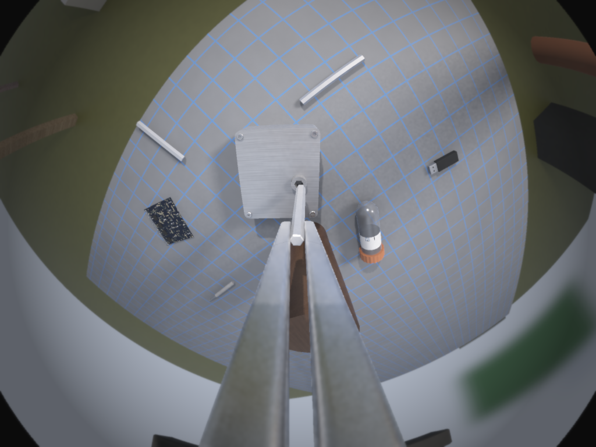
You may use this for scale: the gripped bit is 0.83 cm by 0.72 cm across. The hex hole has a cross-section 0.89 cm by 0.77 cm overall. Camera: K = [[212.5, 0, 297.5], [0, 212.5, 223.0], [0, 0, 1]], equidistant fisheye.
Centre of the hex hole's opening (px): (298, 184)
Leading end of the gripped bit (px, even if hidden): (300, 188)
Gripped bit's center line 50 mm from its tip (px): (298, 213)
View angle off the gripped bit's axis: 20°
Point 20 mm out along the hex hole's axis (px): (299, 192)
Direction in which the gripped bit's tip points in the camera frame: [0.04, -0.49, 0.87]

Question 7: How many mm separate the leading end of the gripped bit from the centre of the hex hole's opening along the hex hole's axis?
Hard to tell at this size: roughly 0 to 15 mm. A closer look would settle it.
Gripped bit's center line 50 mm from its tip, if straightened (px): (302, 216)
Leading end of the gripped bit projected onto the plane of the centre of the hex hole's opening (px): (300, 183)

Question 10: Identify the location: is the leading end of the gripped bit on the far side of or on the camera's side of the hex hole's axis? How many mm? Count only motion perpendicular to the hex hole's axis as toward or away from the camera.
Camera's side, 0.6 mm

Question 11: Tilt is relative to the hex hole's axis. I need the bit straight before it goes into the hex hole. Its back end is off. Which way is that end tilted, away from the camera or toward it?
Toward the camera.

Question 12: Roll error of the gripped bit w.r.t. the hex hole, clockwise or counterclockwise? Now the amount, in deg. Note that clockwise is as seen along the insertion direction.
Unclear from this view: probably between 14° clockwise and 15° counterclockwise. I'd look again from closer, or from another side.

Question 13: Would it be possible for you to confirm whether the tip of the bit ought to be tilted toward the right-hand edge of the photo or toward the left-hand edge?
It ought to be tilted toward the left-hand edge.
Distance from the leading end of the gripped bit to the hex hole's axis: 1.9 mm
